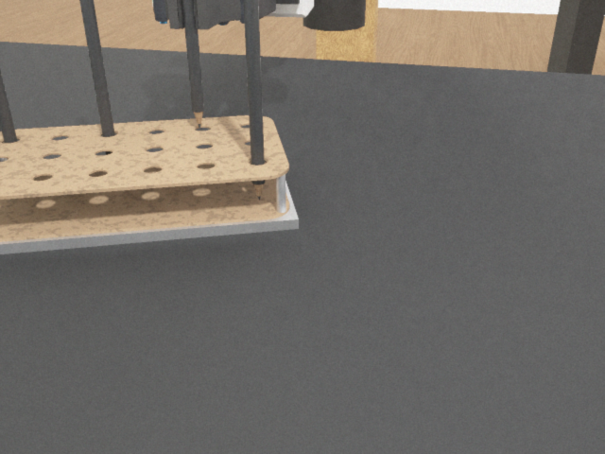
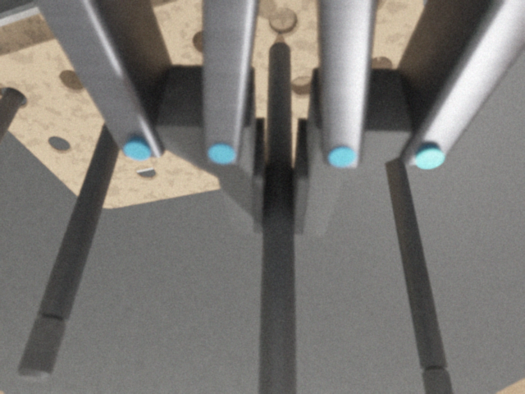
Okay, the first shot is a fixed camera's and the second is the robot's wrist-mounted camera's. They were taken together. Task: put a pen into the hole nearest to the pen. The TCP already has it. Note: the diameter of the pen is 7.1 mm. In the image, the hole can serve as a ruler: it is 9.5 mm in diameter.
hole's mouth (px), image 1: (202, 127)
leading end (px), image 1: (199, 127)
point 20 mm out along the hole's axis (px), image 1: (199, 95)
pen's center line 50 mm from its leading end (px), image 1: (192, 42)
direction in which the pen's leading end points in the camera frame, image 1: [0.00, 0.87, 0.50]
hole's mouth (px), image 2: (283, 22)
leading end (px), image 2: (279, 32)
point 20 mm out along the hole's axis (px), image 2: (282, 60)
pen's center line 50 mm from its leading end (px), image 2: (279, 143)
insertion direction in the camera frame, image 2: [0.04, -0.80, 0.60]
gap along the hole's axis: 1.2 mm
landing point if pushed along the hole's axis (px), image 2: (279, 30)
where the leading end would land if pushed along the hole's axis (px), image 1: (199, 129)

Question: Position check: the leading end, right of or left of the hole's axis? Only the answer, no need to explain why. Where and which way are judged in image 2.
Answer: left

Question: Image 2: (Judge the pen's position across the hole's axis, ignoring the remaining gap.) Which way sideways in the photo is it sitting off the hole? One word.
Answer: left

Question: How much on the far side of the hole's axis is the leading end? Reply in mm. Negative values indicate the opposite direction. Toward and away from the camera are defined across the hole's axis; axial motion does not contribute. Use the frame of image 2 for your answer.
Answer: 2.8

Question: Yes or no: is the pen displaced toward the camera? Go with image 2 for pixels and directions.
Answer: No

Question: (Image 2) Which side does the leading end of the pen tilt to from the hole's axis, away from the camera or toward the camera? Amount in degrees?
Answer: 0 degrees

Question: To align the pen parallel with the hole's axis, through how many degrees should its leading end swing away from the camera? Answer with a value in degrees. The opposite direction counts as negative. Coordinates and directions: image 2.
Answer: 0

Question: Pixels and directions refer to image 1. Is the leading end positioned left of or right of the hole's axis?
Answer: left
